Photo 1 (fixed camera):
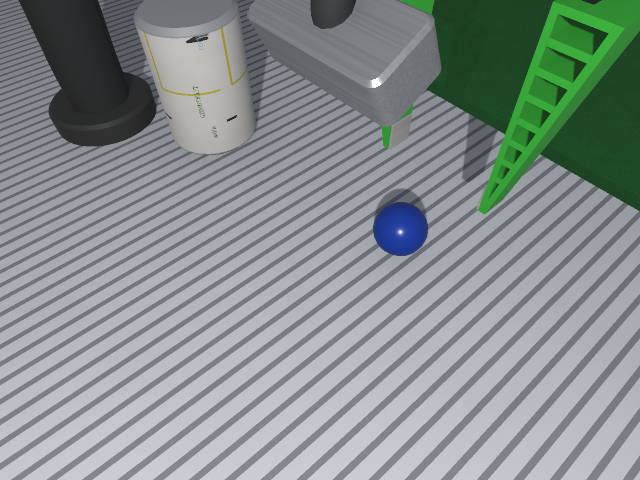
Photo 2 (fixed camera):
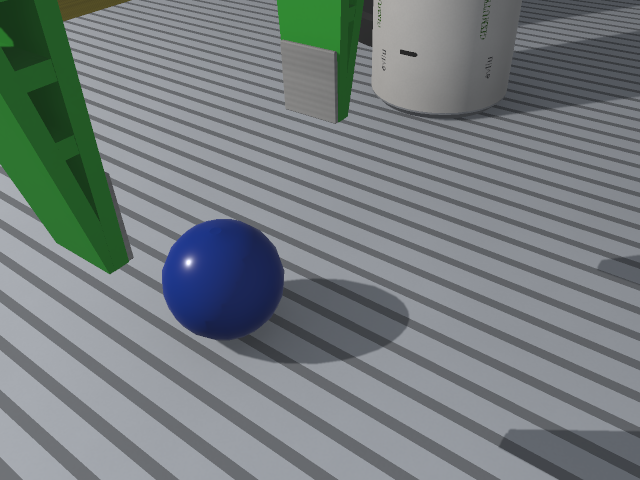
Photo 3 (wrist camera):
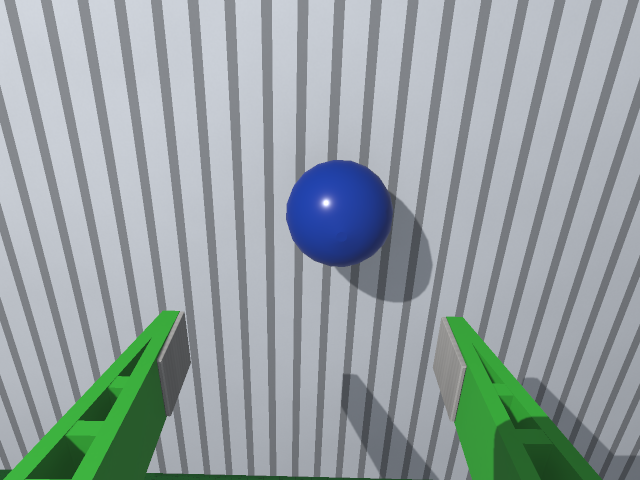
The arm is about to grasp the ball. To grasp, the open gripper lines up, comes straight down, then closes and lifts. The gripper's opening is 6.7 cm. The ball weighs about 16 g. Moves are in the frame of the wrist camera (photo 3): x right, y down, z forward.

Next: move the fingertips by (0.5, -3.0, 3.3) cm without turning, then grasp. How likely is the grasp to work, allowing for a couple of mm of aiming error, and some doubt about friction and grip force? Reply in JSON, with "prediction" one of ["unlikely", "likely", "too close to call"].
{"prediction": "too close to call"}

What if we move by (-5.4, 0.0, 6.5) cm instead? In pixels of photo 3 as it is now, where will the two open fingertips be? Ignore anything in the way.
(104, 303) and (266, 307)

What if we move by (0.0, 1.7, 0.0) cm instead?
(188, 401) and (436, 405)

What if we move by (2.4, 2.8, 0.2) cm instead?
(278, 437) and (522, 442)

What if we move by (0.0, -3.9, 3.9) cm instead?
(220, 204) and (408, 209)
